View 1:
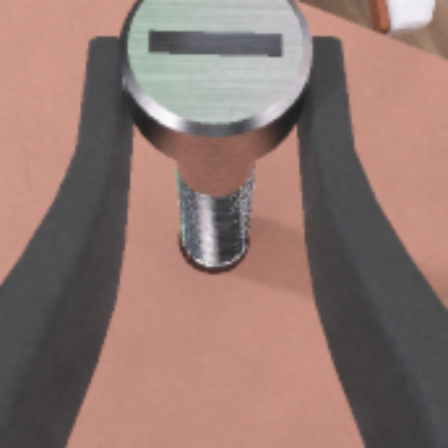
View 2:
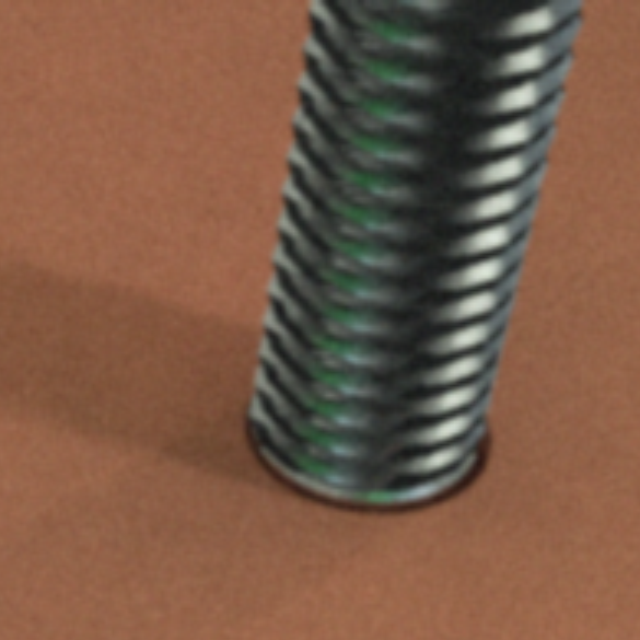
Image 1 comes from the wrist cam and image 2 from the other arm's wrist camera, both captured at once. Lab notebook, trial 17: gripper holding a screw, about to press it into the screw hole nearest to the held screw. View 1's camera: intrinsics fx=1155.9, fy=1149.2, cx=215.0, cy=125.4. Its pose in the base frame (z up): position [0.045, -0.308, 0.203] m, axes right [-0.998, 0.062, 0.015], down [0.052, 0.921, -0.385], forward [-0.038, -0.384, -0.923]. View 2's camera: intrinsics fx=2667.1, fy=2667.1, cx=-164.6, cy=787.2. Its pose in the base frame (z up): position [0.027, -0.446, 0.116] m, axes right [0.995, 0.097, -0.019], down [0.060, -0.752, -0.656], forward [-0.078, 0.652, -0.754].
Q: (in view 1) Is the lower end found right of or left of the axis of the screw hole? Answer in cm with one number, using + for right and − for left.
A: 0.0

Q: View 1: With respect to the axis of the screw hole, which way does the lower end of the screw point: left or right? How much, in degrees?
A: 0.9° right

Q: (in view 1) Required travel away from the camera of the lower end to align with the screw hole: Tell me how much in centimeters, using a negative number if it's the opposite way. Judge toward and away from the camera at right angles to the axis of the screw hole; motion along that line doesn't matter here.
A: -0.1
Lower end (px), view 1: (215, 236)
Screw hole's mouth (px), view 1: (214, 239)
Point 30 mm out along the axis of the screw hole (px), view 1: (217, 168)
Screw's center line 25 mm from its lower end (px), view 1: (215, 178)
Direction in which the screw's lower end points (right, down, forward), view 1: [0.00, 0.39, 0.92]
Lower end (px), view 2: (363, 434)
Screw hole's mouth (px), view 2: (367, 430)
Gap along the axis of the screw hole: 0.0 cm
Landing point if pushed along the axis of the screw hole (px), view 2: (362, 438)
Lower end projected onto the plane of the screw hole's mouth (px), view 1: (215, 236)
